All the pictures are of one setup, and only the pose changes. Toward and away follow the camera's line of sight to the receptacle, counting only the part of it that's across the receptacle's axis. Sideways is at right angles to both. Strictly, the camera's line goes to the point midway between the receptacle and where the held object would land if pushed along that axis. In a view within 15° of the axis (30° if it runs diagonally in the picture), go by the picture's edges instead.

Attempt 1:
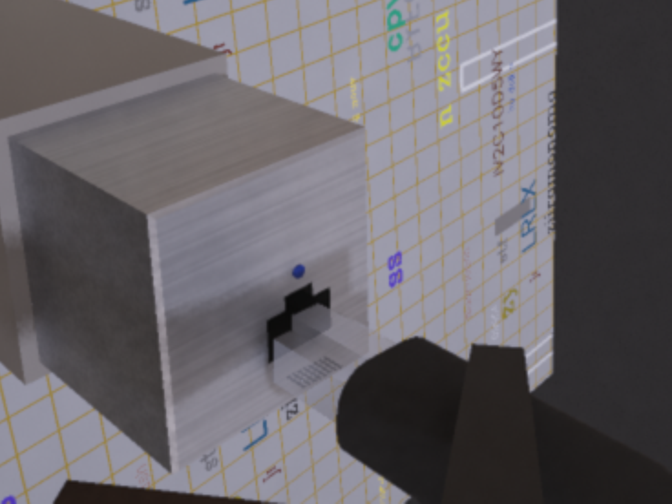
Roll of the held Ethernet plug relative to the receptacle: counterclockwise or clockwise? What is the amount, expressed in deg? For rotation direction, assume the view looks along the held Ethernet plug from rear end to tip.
clockwise, 4 deg
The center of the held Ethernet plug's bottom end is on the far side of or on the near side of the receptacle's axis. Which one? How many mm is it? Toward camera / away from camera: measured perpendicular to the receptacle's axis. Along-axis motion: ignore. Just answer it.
far side, 1.4 mm
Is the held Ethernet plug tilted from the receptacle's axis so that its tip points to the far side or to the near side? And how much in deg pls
0 deg
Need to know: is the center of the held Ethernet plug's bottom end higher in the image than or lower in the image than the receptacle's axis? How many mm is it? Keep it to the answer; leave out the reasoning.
lower, 2.1 mm
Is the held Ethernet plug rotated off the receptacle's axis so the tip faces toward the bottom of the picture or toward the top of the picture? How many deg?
0 deg
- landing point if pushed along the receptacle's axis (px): (297, 340)
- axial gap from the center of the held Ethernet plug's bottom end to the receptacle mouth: 1.3 mm

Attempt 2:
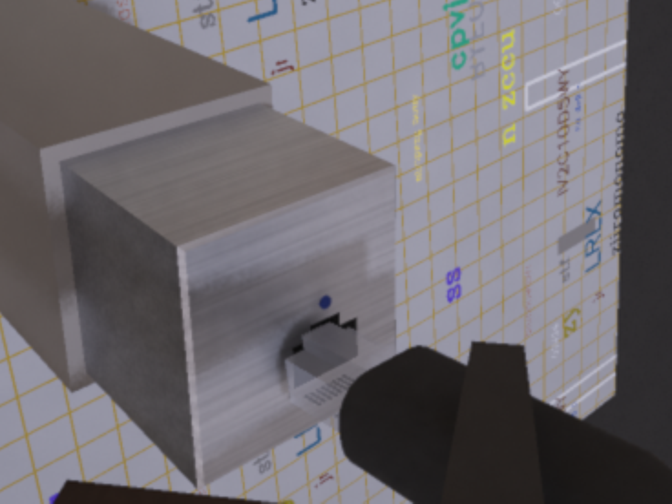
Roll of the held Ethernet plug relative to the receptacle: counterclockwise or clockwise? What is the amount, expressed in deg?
0 deg
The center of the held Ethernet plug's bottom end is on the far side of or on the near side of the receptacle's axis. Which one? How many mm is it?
near side, 2.1 mm
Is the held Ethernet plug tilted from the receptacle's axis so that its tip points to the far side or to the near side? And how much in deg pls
far side, 6 deg
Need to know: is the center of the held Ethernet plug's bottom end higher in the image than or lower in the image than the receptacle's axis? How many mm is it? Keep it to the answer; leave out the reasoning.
lower, 1.8 mm
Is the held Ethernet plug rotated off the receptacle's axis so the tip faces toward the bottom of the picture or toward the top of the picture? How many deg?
down, 5 deg
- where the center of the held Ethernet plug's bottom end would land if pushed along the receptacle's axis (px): (311, 357)
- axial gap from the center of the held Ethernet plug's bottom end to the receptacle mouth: 1.9 mm

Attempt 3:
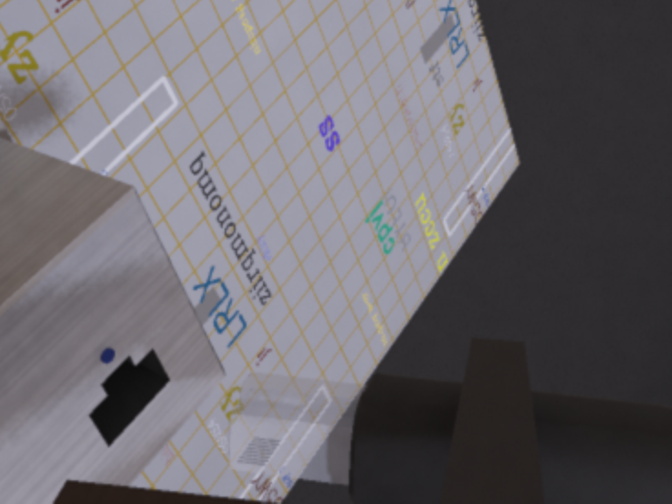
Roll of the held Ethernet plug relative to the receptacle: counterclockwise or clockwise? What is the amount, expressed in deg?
clockwise, 36 deg
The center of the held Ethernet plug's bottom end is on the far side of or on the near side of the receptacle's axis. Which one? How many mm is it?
far side, 0.2 mm
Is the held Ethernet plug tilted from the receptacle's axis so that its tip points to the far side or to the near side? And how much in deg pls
near side, 21 deg
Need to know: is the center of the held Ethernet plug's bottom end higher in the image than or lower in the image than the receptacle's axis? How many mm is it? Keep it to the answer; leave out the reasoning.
higher, 3.9 mm
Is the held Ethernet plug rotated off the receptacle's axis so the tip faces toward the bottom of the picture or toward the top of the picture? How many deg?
down, 20 deg
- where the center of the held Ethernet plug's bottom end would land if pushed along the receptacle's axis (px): (147, 370)
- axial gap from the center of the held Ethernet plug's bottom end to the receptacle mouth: 18.3 mm

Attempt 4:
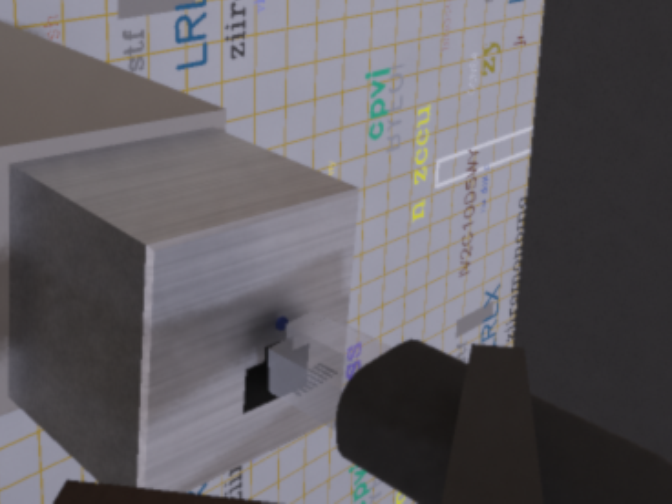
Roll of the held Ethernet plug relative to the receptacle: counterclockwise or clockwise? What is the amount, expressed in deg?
counterclockwise, 6 deg
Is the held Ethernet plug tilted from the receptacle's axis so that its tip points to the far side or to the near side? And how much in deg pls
near side, 1 deg
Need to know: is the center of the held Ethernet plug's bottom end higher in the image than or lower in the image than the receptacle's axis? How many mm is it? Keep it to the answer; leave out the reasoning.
higher, 4.5 mm
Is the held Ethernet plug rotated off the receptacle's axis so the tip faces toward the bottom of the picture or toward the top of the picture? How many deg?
down, 2 deg
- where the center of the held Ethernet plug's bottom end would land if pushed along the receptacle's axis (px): (285, 344)
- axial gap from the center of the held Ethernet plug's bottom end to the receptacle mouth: 2.7 mm

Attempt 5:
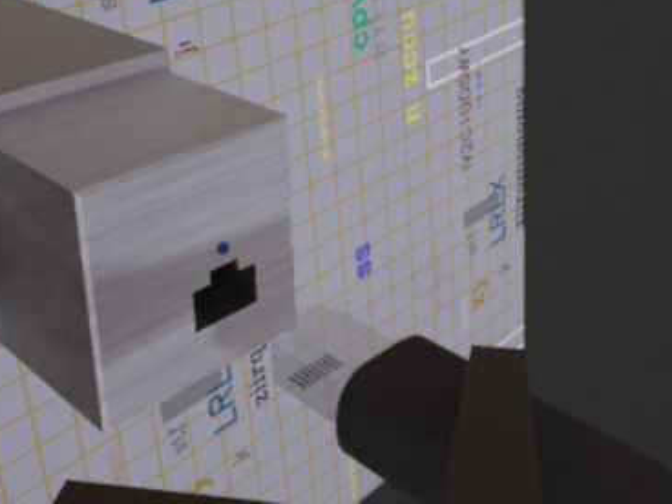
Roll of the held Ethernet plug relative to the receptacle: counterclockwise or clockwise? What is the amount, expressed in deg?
0 deg
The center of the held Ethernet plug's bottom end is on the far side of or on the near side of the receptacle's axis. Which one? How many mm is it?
0.0 mm
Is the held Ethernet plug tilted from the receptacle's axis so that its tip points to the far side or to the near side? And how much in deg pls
0 deg
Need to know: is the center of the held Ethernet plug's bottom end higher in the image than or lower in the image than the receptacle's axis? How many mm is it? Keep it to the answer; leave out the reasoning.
0.0 mm
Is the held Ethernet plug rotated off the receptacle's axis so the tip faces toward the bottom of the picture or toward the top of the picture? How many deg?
0 deg
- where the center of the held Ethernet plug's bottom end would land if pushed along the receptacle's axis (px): (225, 297)
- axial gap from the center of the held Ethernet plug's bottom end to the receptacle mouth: 17.5 mm

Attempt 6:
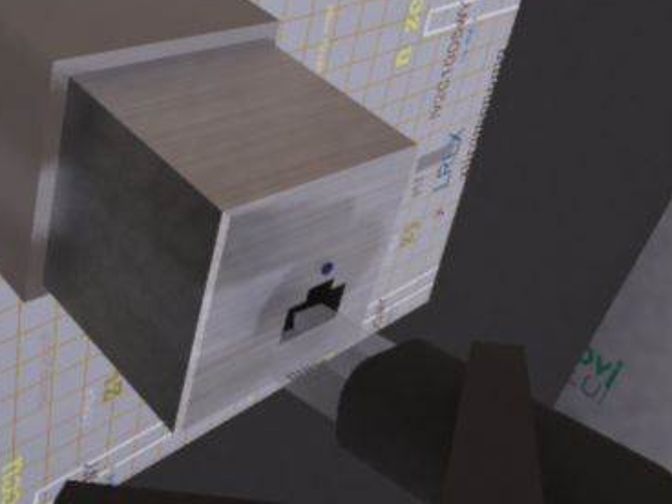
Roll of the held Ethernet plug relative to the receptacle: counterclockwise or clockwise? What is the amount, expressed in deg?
clockwise, 3 deg
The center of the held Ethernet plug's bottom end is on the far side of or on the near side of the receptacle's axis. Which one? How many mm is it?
near side, 4.1 mm
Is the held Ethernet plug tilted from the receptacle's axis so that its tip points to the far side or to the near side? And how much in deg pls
far side, 13 deg
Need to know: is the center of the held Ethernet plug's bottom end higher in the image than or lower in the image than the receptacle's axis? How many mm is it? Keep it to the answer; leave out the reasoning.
lower, 4.0 mm
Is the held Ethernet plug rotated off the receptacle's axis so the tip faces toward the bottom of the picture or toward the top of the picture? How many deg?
down, 10 deg
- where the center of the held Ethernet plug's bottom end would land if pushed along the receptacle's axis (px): (284, 326)
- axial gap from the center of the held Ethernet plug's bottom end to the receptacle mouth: 4.2 mm
